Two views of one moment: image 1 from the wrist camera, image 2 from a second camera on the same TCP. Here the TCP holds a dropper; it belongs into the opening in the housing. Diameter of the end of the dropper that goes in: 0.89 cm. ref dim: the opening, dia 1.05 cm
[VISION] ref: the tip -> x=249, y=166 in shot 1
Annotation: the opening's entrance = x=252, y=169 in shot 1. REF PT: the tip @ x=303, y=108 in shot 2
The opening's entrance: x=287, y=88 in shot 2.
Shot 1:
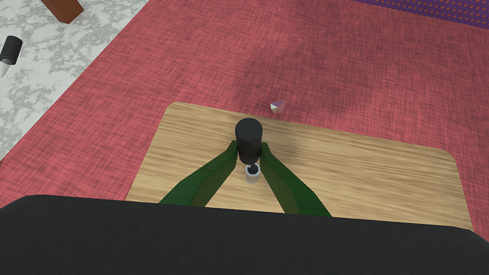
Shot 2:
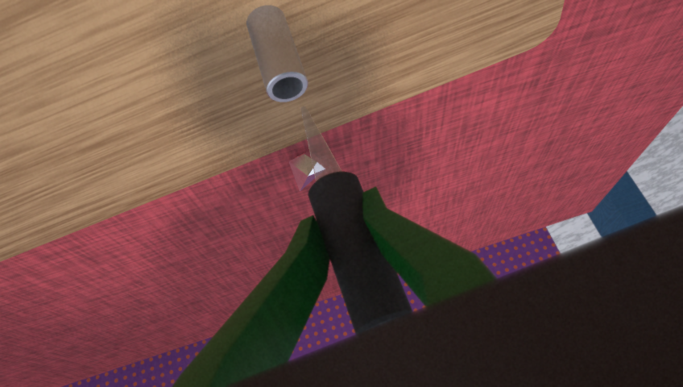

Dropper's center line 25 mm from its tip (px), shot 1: x=249, y=157
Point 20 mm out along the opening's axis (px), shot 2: x=303, y=135
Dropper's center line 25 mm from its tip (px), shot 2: x=327, y=171
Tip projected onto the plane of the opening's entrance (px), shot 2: x=294, y=80
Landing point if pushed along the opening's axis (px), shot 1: x=249, y=170

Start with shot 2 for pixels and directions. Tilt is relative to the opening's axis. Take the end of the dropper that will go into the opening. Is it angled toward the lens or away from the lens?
Away from the lens

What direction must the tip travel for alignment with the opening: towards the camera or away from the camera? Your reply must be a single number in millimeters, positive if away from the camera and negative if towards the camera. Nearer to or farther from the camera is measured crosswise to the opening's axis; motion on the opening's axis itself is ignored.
3

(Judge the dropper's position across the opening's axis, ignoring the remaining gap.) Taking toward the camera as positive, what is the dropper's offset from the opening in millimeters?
3 mm

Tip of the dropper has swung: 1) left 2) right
1

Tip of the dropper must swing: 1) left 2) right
2

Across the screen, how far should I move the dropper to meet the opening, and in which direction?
3 mm to the left

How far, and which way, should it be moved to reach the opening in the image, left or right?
3 mm left

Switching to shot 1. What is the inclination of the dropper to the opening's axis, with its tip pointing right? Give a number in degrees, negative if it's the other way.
2

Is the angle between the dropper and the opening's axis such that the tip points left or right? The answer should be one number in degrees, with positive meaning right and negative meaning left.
2
